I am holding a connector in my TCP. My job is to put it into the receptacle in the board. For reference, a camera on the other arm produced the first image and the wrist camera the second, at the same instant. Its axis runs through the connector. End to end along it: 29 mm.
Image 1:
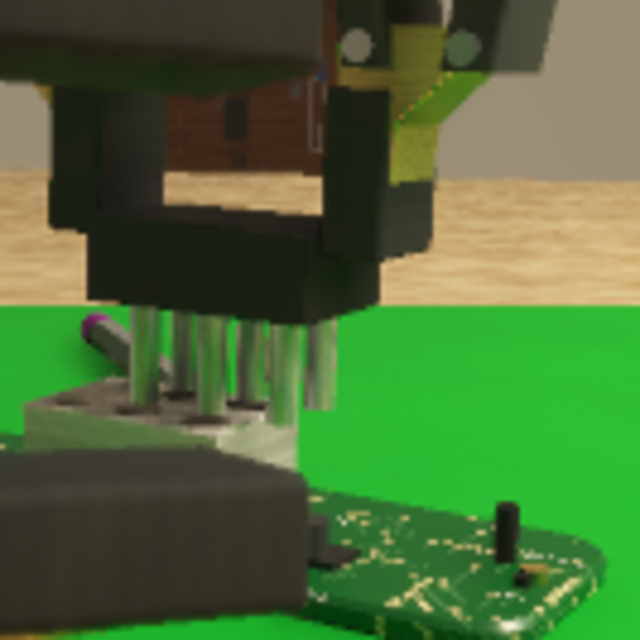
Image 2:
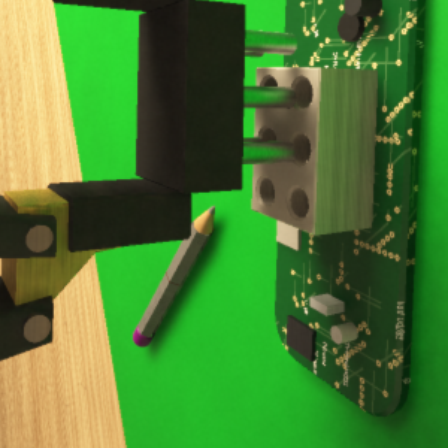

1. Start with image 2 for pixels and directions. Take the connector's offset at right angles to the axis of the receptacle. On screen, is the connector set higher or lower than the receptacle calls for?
higher
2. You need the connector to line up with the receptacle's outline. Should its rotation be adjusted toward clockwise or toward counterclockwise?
It should be adjusted toward clockwise.
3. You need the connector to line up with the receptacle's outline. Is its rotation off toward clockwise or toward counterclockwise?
It's off toward counterclockwise.
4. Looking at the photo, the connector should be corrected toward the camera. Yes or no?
Yes
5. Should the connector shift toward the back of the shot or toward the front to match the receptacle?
Toward the front
